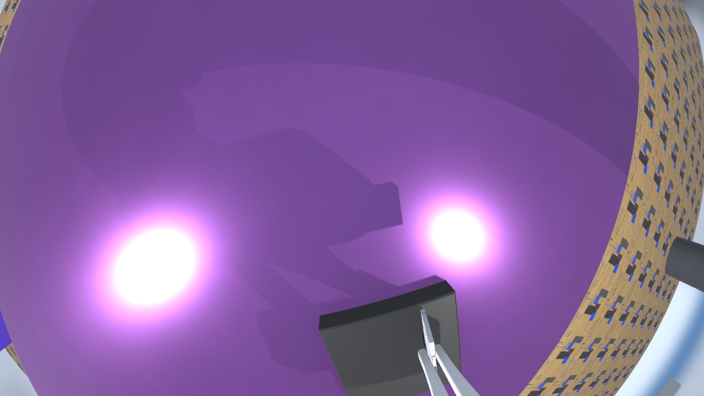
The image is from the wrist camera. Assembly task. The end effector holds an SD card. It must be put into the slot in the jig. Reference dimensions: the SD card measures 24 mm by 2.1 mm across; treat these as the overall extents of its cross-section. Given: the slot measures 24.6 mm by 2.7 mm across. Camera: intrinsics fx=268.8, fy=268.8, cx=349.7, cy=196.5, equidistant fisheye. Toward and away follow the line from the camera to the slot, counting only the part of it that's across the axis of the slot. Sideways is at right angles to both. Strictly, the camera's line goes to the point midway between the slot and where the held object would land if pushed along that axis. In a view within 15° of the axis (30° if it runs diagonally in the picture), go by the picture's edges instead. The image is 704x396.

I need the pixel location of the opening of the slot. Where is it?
x=424, y=331

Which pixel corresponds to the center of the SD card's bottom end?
x=425, y=328

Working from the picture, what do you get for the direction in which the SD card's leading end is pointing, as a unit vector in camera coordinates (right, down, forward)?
[0.12, -0.05, 0.99]

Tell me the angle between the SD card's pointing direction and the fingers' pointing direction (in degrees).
9 degrees

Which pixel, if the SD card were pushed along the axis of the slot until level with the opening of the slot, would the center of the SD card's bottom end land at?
x=423, y=325

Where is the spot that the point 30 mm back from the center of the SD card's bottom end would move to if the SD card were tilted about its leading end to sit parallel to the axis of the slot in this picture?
x=443, y=364

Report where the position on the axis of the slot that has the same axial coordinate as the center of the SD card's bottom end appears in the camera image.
x=425, y=334

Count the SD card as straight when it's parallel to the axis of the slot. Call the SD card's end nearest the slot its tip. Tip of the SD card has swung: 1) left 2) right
2

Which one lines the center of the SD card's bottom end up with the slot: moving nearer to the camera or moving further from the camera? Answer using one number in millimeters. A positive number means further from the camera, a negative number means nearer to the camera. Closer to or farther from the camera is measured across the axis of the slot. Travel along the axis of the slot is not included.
+4.6

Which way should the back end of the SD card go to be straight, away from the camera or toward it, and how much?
Away from the camera, 10 degrees.

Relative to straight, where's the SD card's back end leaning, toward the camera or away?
It's leaning toward the camera.
